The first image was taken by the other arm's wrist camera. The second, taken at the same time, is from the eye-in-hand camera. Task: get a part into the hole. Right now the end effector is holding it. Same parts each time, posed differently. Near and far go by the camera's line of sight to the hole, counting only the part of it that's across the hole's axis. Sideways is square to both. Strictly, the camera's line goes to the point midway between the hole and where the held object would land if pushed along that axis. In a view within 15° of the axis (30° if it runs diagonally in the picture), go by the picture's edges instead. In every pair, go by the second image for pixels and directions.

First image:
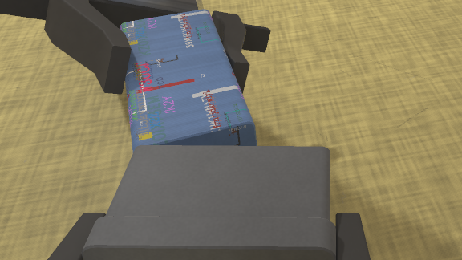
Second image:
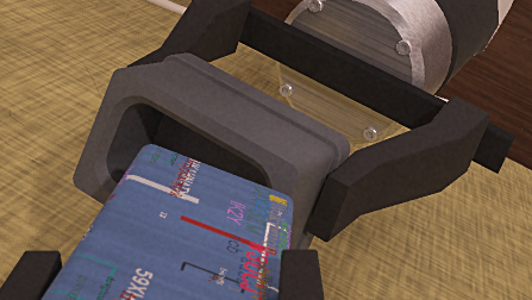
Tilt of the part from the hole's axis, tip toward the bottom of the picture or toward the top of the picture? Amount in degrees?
Up, 17 deg
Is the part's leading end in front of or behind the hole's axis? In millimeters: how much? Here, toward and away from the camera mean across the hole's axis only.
In front, 10.7 mm
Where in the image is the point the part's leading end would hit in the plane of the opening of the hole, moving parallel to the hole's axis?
[229, 189]

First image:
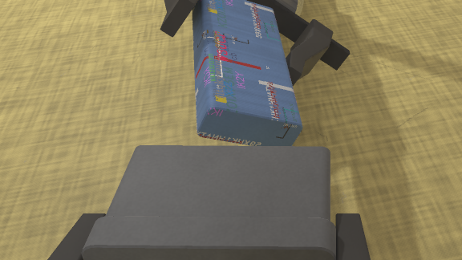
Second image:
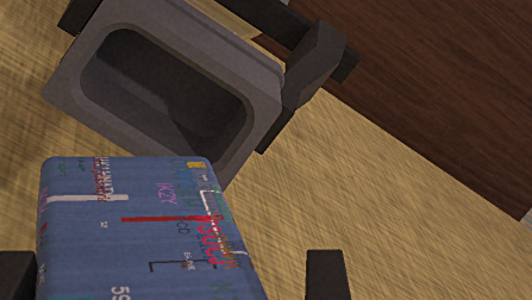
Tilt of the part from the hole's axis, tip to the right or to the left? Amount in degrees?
Left, 14 deg
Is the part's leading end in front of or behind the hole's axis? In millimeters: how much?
Behind, 9.0 mm
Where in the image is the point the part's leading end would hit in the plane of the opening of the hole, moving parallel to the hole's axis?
[147, 132]

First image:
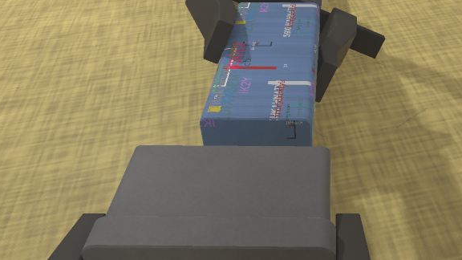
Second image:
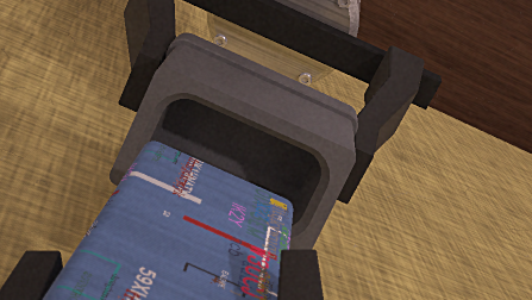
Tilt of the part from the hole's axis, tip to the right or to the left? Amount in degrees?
0 deg
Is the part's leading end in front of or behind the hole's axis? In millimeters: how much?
In front, 0.2 mm
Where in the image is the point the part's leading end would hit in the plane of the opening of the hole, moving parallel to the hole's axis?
[221, 163]

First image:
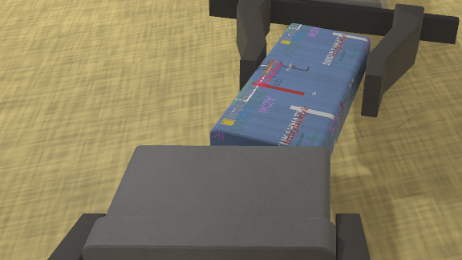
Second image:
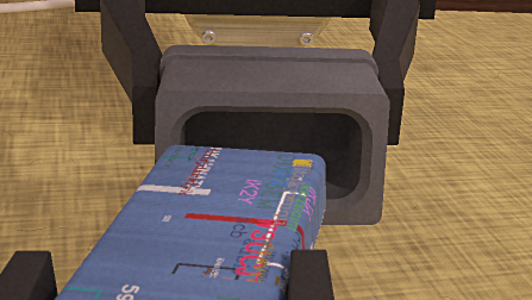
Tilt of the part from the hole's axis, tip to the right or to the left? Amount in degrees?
Right, 15 deg
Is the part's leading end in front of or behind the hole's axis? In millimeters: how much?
In front, 0.7 mm
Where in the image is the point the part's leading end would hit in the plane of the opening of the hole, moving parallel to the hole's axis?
[244, 159]
